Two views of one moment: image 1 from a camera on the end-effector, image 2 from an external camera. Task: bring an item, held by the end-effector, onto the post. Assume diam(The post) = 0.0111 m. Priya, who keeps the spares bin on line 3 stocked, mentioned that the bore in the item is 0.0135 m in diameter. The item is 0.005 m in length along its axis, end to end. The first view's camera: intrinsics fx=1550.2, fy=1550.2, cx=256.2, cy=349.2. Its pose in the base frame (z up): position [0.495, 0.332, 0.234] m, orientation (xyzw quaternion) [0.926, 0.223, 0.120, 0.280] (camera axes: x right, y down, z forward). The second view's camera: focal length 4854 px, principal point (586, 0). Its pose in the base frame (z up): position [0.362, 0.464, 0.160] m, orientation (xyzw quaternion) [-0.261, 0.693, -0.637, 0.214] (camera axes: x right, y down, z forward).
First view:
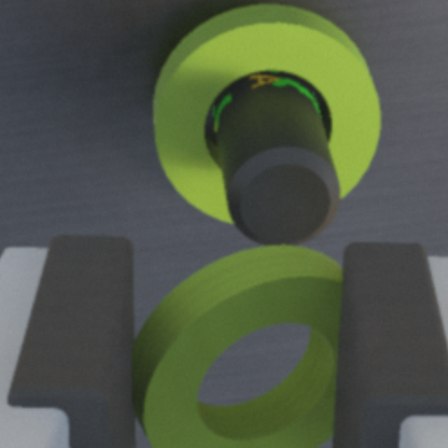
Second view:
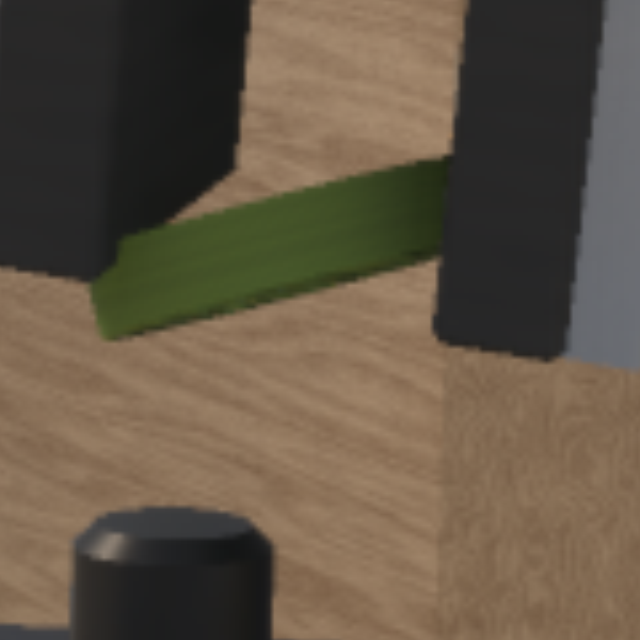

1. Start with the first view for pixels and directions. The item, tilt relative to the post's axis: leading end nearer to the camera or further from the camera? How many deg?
9 deg nearer
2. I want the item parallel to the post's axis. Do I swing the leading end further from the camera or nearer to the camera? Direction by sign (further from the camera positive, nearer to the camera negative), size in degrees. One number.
9
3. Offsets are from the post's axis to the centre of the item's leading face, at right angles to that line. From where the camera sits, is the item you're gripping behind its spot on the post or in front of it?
Behind
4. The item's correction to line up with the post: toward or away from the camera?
Toward
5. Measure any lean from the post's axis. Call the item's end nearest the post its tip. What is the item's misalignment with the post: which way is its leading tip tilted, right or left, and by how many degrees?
Left, 17 degrees
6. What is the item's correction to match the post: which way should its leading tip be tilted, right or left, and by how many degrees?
Right, 17 degrees
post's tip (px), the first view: (285, 204)
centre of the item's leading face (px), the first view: (244, 349)
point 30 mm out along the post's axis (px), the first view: (327, 390)
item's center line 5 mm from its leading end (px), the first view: (266, 383)
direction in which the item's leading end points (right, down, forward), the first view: [-0.40, -0.61, 0.68]
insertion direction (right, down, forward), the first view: [-0.10, -0.57, 0.81]
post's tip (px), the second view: (174, 523)
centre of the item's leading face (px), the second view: (306, 289)
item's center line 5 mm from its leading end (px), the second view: (284, 203)
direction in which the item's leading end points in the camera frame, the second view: [0.25, 0.97, -0.07]
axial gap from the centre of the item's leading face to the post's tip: 0.0120 m
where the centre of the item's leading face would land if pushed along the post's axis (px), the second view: (299, 501)
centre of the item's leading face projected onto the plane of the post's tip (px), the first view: (233, 279)
